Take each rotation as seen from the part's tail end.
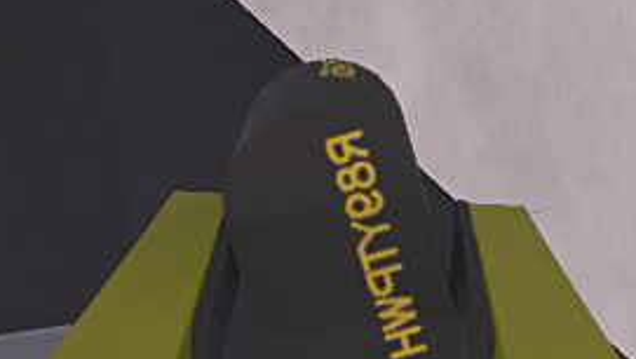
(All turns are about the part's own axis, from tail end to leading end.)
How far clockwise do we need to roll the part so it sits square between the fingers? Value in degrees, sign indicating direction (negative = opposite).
19

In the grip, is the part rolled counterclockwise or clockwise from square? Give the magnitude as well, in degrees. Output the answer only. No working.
Counterclockwise, 19°
